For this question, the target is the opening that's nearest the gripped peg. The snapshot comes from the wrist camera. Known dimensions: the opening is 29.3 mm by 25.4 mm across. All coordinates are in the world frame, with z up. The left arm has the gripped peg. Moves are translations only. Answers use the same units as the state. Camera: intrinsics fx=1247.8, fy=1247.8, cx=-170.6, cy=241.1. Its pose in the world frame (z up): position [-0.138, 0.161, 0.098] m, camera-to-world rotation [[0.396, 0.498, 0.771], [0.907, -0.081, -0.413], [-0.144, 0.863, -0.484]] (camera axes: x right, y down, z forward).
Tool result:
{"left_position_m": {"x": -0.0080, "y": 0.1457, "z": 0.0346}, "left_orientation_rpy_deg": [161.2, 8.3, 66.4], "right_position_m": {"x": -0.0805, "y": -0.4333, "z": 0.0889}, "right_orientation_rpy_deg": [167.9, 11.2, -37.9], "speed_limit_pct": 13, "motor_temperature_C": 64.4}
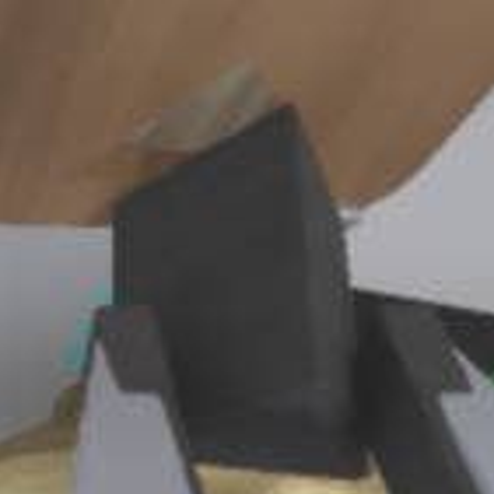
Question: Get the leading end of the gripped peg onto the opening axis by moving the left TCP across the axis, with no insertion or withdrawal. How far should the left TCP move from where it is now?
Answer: {"x": -0.0056, "y": -0.0039, "z": 0.0009}
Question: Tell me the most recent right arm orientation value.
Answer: [167.9, 11.2, -37.9]
